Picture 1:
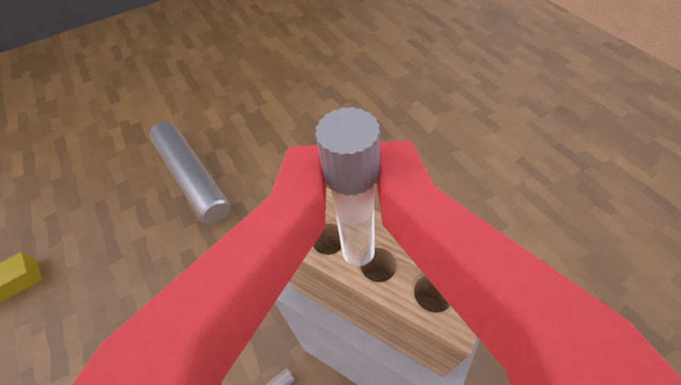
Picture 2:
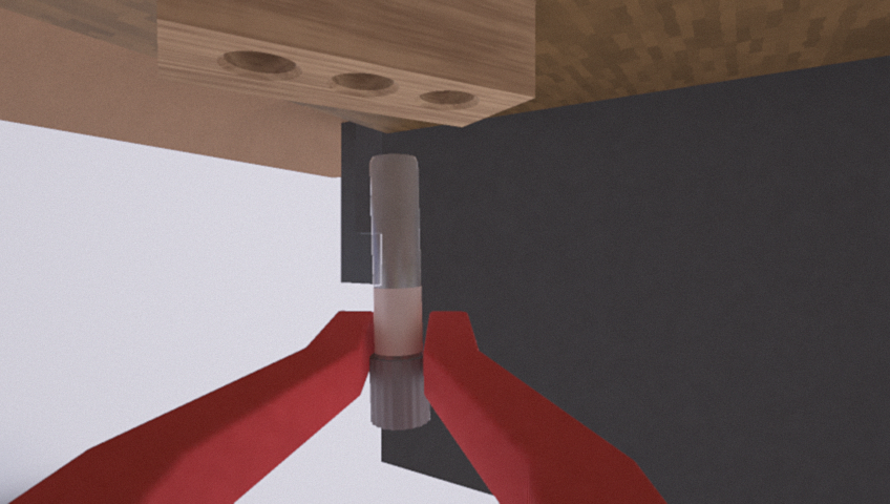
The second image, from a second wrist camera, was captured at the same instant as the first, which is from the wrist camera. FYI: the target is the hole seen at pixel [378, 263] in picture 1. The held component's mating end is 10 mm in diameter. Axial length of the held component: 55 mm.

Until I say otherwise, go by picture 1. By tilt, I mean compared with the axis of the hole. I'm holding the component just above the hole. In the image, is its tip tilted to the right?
Yes

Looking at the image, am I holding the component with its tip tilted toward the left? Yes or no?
No

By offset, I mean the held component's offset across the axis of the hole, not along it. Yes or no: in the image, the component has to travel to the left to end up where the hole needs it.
No

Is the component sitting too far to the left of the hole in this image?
Yes

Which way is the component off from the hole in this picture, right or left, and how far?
Left, 6.8 mm

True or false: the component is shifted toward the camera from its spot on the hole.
True

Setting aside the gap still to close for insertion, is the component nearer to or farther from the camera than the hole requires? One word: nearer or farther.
nearer

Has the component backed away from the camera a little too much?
No
